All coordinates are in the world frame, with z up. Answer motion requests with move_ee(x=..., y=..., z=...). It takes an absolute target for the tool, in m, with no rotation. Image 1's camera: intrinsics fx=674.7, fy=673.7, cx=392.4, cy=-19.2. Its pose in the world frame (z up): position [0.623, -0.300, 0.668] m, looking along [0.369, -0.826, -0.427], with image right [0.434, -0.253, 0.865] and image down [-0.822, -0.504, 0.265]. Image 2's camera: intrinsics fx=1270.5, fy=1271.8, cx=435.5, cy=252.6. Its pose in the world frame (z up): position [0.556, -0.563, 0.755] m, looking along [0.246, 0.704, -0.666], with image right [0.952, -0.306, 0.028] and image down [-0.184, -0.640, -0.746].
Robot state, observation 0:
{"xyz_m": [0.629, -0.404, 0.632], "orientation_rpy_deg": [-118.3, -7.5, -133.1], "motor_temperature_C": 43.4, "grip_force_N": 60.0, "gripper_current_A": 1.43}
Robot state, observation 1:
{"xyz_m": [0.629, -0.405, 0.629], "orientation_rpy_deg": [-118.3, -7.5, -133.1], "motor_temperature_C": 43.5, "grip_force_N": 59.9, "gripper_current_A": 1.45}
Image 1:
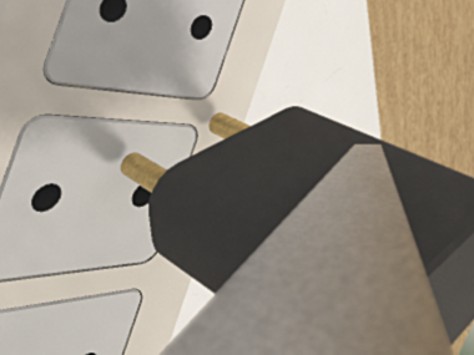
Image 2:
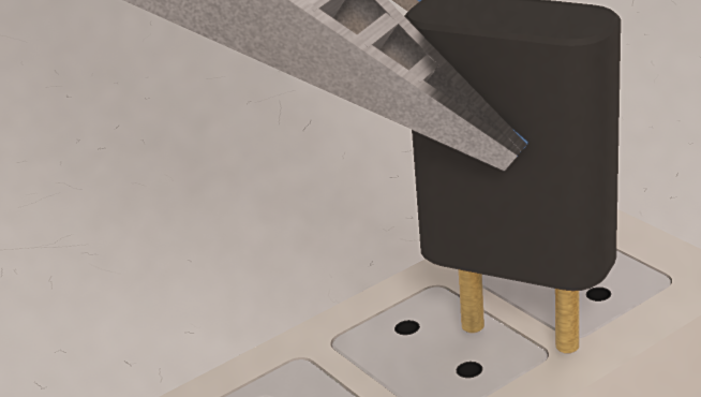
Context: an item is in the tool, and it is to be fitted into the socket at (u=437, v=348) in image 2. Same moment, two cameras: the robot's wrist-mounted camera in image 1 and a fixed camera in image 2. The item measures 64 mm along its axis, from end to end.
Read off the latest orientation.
[-118.3, -7.5, -133.1]

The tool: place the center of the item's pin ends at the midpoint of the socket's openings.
move_ee(x=0.615, y=-0.399, z=0.625)
